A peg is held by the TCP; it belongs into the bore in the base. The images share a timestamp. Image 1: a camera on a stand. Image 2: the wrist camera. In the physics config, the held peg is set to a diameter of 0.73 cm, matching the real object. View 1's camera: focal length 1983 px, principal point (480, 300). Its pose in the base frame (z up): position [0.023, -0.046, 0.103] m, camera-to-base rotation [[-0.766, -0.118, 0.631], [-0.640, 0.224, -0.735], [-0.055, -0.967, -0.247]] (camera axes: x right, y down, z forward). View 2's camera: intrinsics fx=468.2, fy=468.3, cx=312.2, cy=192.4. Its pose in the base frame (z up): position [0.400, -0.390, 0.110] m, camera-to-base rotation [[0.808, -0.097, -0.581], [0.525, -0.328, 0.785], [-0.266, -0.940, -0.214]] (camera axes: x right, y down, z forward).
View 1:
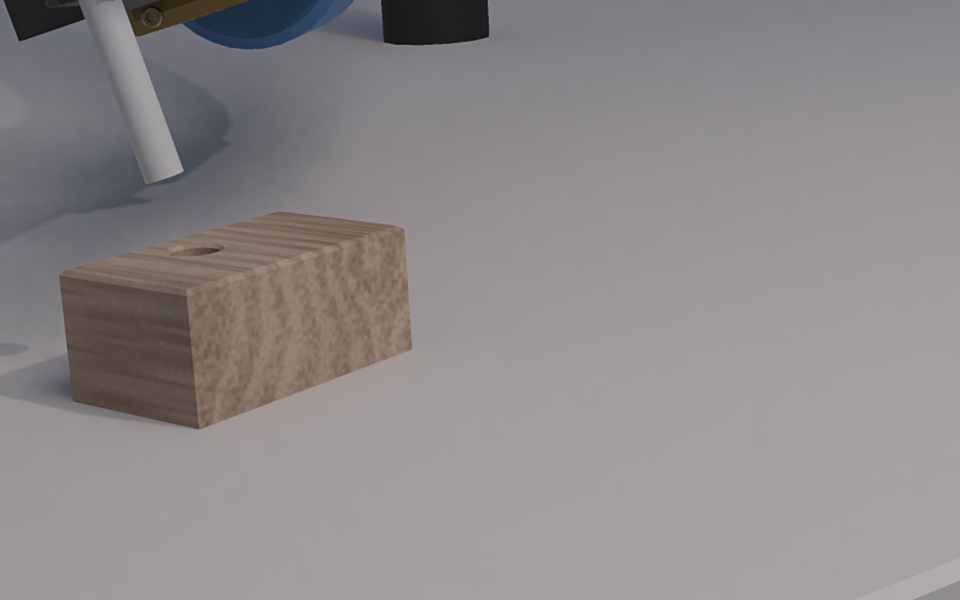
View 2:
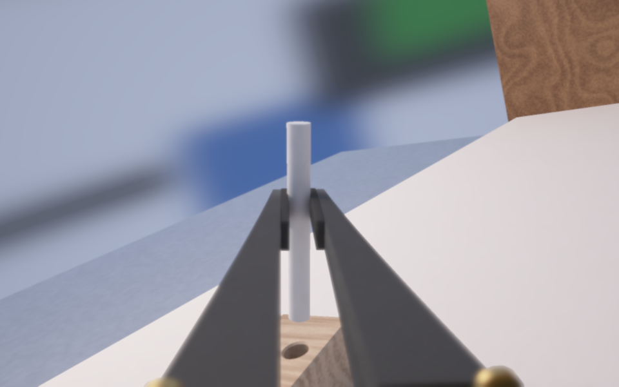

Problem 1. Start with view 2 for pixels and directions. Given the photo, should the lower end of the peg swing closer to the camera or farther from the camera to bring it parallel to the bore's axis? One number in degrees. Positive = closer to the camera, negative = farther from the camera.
5

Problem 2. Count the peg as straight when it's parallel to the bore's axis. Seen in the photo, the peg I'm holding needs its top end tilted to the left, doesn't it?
Yes

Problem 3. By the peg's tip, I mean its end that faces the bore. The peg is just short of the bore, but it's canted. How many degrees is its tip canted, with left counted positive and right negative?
+15°

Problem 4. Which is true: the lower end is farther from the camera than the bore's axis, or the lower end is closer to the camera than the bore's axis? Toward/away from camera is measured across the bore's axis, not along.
Closer

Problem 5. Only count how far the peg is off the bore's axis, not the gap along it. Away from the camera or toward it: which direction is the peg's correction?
Away from the camera.

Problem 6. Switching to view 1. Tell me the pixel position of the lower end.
(164, 177)

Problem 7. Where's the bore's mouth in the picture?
(194, 249)

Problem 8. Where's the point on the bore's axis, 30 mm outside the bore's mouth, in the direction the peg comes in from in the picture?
(179, 87)

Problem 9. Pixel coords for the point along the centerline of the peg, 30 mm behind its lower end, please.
(107, 21)

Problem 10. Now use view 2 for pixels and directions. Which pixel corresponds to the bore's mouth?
(295, 350)

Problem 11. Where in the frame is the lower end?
(299, 316)

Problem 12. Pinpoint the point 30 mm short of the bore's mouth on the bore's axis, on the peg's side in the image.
(271, 272)

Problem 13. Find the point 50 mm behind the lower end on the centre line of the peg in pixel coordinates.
(298, 172)

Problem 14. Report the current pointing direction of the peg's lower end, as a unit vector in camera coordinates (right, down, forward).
[0.00, 0.97, 0.25]

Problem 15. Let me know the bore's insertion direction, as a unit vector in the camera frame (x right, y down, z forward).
[0.27, 0.94, 0.21]

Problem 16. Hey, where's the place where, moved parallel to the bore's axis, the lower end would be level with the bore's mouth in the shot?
(309, 350)

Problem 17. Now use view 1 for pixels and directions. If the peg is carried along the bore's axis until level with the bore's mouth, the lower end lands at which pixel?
(171, 247)

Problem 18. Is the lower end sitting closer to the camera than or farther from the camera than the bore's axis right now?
Farther

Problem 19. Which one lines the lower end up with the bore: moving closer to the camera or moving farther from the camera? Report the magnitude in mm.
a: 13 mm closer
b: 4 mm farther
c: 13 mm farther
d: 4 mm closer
d

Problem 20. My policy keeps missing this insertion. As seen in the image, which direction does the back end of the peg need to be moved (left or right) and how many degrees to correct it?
Right, 15 degrees
